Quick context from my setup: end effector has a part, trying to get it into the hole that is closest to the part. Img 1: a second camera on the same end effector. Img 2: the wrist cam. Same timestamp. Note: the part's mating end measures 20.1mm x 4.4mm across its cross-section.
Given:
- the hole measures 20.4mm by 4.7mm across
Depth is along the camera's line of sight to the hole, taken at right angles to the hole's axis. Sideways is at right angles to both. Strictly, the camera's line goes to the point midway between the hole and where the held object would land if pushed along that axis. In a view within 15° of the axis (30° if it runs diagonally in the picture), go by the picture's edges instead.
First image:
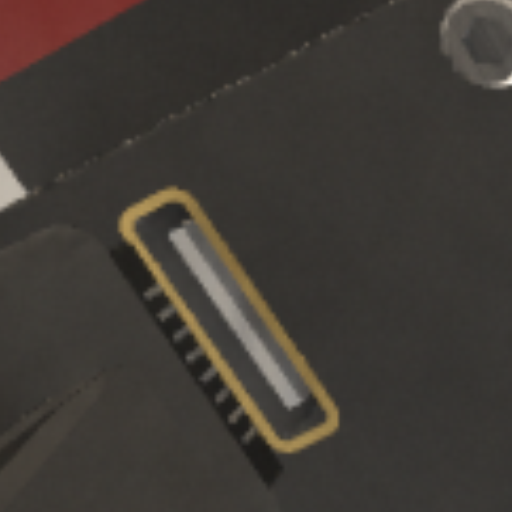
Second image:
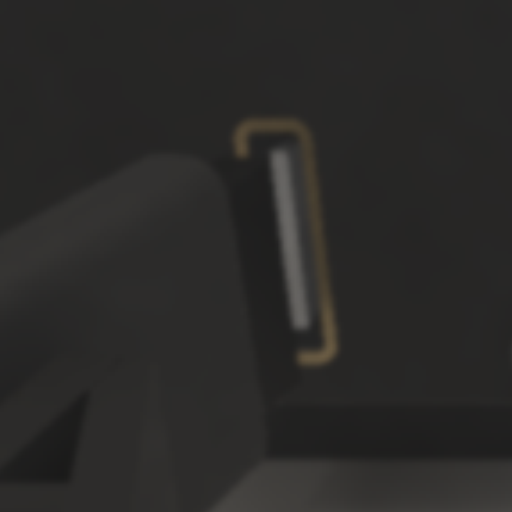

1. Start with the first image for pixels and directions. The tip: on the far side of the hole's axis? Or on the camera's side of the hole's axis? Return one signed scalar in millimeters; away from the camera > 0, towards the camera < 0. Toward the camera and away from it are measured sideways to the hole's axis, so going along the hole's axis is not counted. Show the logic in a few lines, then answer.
The first image: tip at [183, 370], hole at [232, 323]
The second image: tip at [263, 272], hole at [286, 244]
Let g be the gap along the axis, d the offset away from the first image's camera, and s the offset downward in the first image
s ≈ 0.3 mm
In the first image it looks 4.7 mm out along the axis: 0.5 g + 0.87 d = 4.7
In the second image it looks 2.9 mm out along the axis: 0.46 g - 0.76 d - 0.46 s = 2.9
Solving: g = 8.0 mm, d = 0.8 mm
=> 0.8

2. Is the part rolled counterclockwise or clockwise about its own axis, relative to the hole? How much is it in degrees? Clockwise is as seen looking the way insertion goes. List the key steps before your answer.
Across its tip, its midline runs from [102, 251] to [261, 485]
Matched to the hole, that would run from [102, 251] to [261, 485]
So it's rolled about 0°
=> 0 deg

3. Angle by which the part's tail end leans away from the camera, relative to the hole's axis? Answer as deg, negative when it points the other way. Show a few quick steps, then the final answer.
If it were straight, the part would be seen about 32° from end-on
It's seen about 21° from end-on
Its tail end leans 32 - 21 = 11° towards the camera, so its tip points away from the camera
=> -11
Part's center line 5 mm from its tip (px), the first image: [162, 388]
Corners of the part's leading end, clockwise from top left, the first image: [75, 265], [129, 236], [287, 471], [235, 499]
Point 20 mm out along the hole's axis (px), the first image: [112, 427]
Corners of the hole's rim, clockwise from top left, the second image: [244, 130], [300, 130], [327, 353], [274, 353]
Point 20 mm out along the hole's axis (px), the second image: [198, 334]
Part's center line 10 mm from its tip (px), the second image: [195, 323]
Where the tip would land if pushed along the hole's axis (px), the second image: [295, 240]
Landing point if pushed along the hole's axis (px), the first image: [227, 332]

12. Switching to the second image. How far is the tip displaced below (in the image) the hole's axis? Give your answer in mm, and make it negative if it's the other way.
-0.4

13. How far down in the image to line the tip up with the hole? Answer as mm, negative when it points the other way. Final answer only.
0.4
